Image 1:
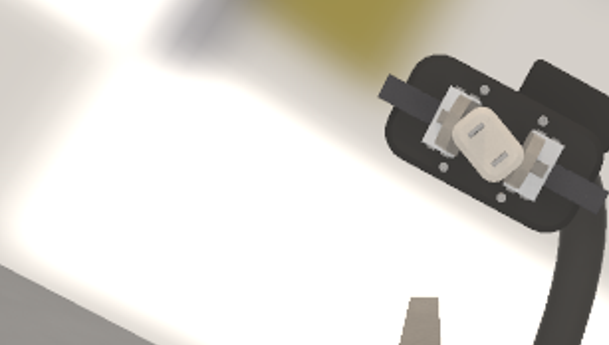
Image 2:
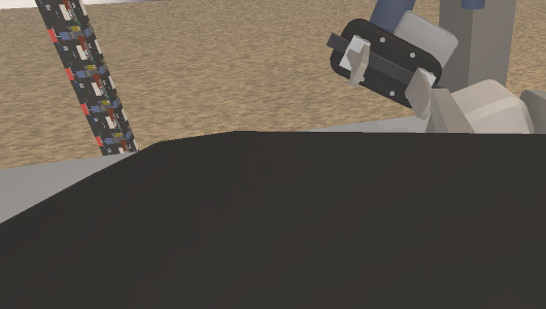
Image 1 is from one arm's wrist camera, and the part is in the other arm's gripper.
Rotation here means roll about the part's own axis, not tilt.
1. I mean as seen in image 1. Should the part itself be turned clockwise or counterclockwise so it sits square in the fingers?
Counterclockwise

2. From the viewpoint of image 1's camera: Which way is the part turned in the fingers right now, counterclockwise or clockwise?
Clockwise
